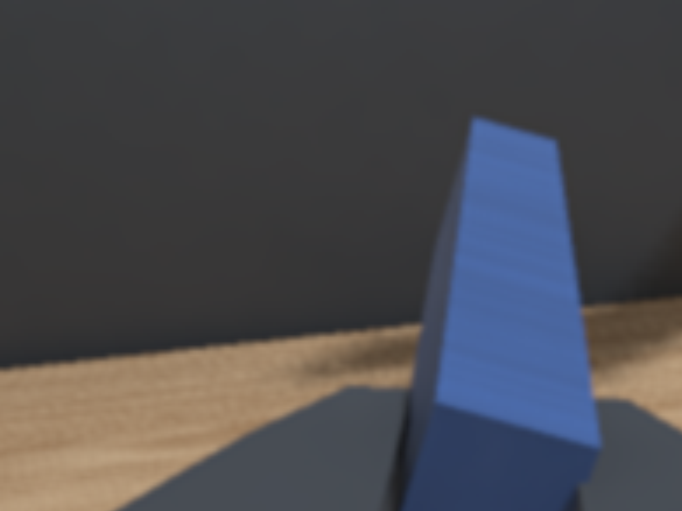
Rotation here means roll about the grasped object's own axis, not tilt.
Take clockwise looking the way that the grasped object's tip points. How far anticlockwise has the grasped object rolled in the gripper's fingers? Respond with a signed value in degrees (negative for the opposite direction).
-14

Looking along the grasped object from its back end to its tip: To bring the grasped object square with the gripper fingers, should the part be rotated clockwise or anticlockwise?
Anticlockwise

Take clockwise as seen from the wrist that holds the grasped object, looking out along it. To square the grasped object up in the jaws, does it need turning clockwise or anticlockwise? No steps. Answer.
Anticlockwise
